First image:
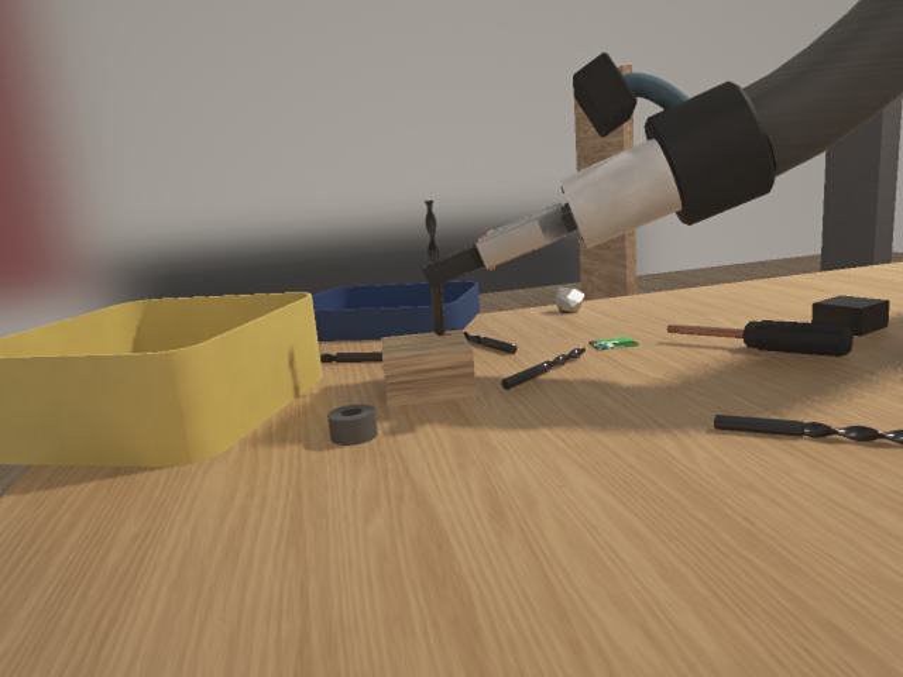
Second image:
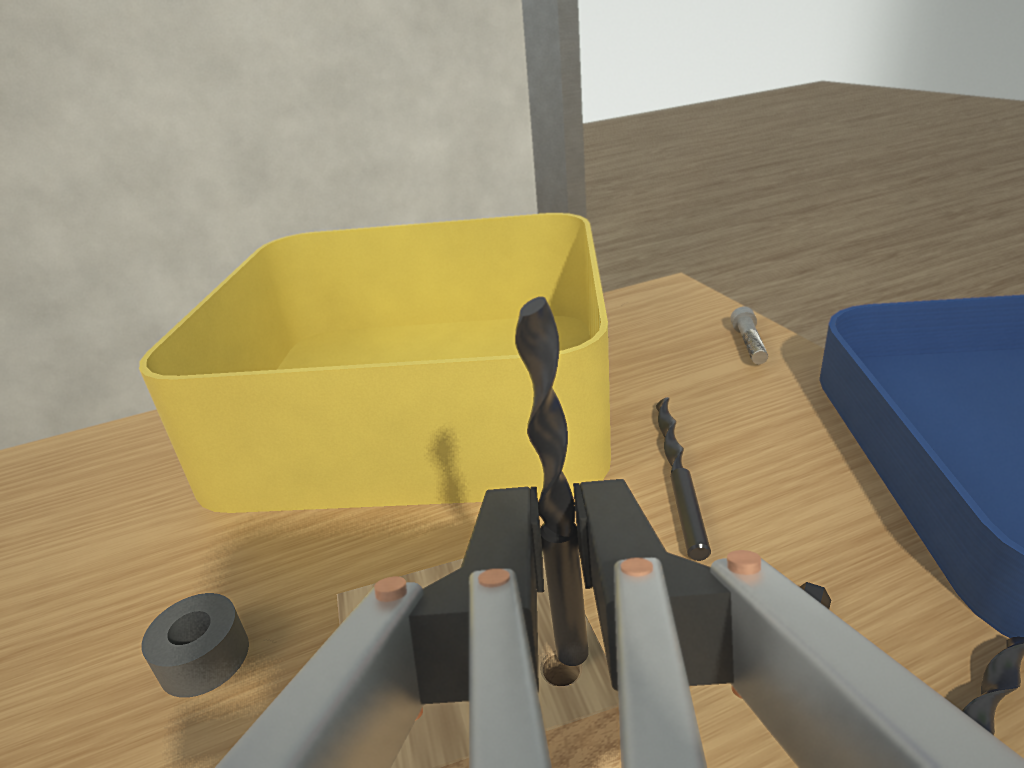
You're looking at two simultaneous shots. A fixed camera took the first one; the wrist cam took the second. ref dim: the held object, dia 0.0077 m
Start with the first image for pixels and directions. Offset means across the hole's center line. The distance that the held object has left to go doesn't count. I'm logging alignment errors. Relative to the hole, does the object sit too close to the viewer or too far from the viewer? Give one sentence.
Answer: It sits too far from the viewer.
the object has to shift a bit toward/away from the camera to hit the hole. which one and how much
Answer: toward, 3.6 mm
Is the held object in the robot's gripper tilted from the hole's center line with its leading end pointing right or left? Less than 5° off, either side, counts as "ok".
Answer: ok
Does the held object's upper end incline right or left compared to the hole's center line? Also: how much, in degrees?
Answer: 0°
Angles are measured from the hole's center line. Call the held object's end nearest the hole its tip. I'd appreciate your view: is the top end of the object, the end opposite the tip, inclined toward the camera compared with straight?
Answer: Yes
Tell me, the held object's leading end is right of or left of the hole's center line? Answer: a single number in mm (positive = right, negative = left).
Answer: -2.7
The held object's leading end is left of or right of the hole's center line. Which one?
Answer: Left
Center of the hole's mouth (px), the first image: [444, 334]
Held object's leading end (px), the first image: [440, 333]
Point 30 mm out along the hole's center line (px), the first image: [440, 292]
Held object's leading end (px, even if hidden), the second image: [572, 653]
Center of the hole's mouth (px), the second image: [561, 667]
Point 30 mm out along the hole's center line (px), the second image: [553, 578]
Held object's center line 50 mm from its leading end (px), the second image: [554, 495]
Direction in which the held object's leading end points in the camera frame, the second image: [0.12, 0.85, 0.52]
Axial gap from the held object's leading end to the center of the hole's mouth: 0.2 mm
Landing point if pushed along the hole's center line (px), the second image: [572, 654]
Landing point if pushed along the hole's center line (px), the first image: [440, 333]
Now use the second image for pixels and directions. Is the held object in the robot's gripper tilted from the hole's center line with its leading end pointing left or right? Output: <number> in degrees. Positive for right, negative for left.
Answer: 1
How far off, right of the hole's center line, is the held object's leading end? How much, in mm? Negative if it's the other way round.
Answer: 3.0
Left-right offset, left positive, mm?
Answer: -3.0 mm
